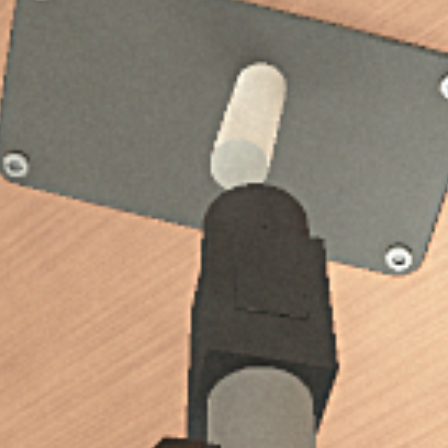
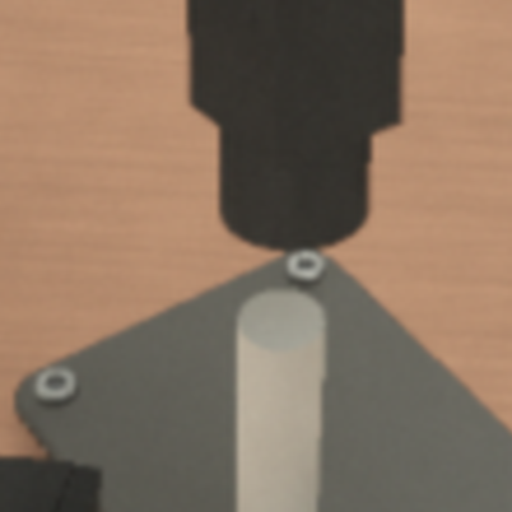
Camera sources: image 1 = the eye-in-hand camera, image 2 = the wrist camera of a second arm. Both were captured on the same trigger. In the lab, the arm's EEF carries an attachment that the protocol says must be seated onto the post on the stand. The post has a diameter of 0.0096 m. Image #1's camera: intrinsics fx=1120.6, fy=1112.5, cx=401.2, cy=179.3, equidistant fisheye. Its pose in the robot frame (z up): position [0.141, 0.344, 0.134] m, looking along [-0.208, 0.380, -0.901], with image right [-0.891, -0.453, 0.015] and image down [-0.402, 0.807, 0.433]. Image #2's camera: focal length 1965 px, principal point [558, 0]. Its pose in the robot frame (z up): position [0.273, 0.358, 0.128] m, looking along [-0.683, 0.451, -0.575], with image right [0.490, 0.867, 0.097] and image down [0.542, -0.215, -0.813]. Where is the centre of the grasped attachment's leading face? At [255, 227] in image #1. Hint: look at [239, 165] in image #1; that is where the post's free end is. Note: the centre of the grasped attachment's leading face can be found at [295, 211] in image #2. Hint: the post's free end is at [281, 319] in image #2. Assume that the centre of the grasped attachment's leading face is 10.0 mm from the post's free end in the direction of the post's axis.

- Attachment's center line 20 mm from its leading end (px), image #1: [257, 305]
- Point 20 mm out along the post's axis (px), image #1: [223, 223]
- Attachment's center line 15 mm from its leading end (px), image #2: [295, 94]
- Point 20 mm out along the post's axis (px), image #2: [284, 182]
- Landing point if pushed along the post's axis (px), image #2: [293, 277]
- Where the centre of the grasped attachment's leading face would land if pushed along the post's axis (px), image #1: [261, 198]
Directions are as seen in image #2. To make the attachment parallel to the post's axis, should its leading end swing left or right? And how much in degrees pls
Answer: 1.2° left
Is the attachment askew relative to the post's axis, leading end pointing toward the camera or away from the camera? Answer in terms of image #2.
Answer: Toward
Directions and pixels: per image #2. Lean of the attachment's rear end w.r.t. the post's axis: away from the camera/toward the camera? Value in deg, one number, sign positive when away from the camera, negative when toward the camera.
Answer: 8.1
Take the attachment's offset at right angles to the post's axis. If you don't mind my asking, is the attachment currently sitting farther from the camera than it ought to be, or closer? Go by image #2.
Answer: farther
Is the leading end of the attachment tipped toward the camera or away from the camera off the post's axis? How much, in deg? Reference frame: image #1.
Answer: 3.8° toward
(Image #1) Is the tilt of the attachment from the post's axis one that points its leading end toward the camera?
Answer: Yes
